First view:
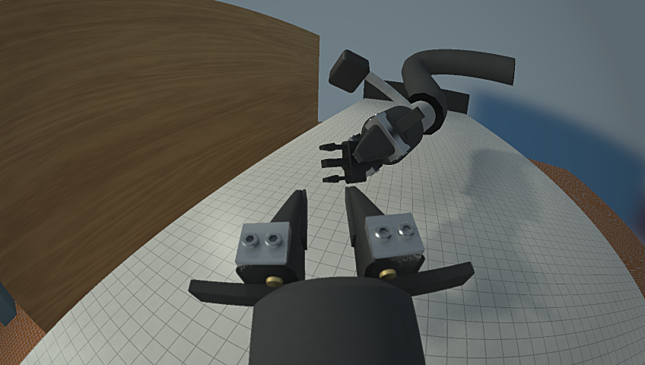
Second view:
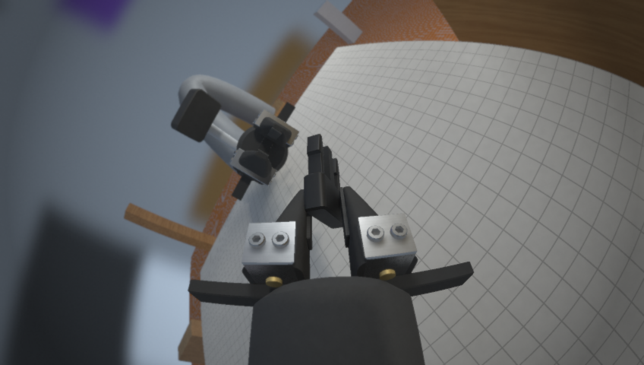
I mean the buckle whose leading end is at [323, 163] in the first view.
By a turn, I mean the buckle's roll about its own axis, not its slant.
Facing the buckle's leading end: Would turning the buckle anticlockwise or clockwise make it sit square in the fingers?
Anticlockwise
